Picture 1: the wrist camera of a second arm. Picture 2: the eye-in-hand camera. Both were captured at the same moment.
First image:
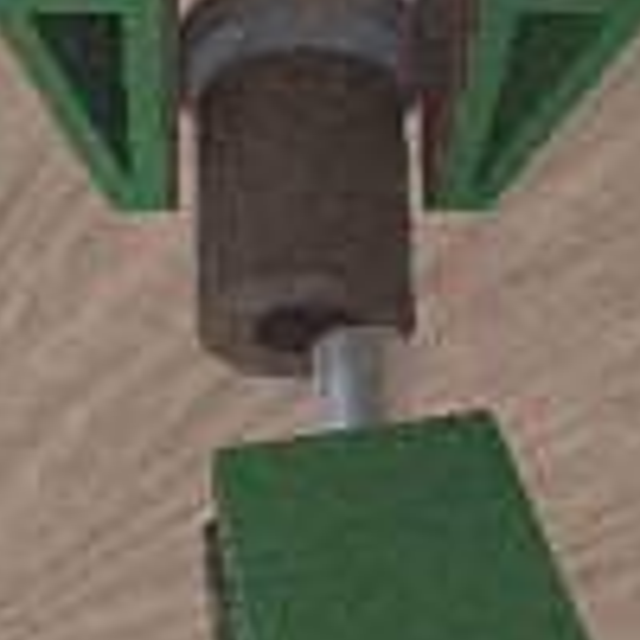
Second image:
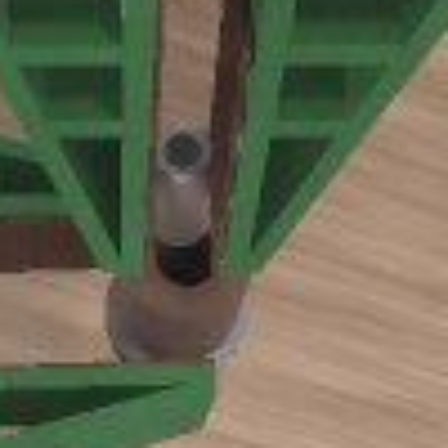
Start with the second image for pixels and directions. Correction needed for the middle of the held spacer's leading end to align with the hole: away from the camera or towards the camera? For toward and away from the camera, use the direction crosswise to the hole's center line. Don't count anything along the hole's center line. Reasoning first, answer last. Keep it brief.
The second image: tip at (179, 220), hole at (187, 255)
The first image: tip at (358, 349), hole at (305, 329)
Let g be the gap along the axis, d the offset away from the second image's camera, and s the offset to the right in the second image
s ≈ -1.6 mm
In the second image it looks 3.6 mm out along the axis: 0.34 g + 0.94 d + 0.01 s = 3.6
In the first image it looks 1.4 mm out along the axis: 0.88 g + 0.13 d + 0.45 s = 1.4
Solving: g = 1.9 mm, d = 3.1 mm
Answer: towards
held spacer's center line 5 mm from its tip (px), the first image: (363, 415)
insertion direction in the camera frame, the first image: [0.00, -0.93, 0.37]
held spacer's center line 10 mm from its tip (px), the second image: (181, 182)
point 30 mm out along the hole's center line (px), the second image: (209, 144)
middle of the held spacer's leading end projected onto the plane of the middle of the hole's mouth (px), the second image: (178, 226)
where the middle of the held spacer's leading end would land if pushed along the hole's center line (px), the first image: (357, 323)
